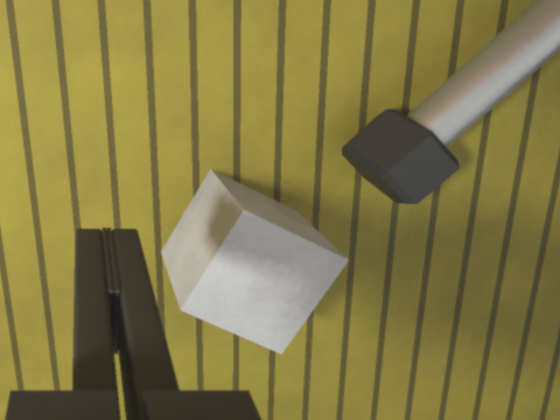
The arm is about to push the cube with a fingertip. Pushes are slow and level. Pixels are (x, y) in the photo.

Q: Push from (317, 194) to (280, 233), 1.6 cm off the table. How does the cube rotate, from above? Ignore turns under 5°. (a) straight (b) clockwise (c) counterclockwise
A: b
